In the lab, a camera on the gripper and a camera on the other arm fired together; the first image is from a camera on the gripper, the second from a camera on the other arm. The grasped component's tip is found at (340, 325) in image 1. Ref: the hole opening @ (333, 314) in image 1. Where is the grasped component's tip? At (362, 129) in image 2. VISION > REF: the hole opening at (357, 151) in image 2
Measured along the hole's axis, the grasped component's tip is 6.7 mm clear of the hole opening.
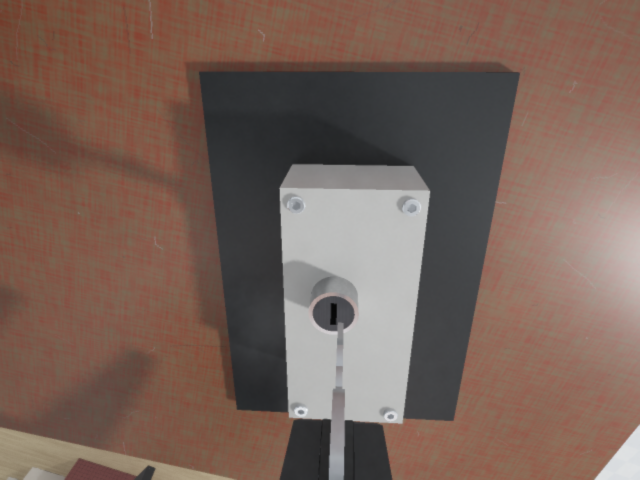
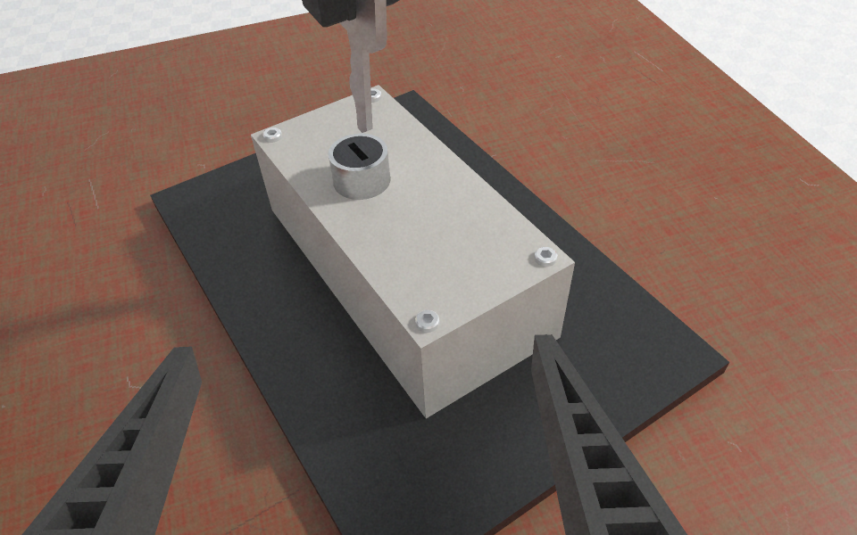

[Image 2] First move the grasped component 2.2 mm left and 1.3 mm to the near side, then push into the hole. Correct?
No. Swing the grasped component's rear end 3 degrees left and 7 degrees to the far side, pivoting on its leading end. Then make that move, and guide it straight in.

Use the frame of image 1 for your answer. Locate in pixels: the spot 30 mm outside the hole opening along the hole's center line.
(330, 377)

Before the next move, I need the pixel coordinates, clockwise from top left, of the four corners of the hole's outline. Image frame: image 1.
(330, 303), (337, 303), (336, 324), (330, 324)

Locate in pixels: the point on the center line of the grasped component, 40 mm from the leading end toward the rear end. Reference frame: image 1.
(337, 441)

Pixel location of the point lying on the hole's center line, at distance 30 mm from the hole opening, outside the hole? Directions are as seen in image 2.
(344, 59)

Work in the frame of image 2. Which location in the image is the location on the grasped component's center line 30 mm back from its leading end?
(356, 38)

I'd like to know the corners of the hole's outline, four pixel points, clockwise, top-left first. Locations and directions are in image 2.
(347, 145), (353, 142), (368, 158), (362, 161)

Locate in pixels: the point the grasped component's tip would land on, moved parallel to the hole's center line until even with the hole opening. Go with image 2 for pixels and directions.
(365, 148)

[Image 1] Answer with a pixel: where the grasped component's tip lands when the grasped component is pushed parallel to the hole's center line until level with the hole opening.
(340, 313)

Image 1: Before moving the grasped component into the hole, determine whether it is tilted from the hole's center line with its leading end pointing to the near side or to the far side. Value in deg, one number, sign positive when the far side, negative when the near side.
-7

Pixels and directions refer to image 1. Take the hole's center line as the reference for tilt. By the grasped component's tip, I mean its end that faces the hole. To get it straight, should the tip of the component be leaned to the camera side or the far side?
Lean it 7° to the far side.

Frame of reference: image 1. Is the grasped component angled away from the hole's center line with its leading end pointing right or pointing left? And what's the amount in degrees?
0 degrees

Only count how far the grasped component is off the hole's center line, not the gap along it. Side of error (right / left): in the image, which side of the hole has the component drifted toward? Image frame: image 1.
Right
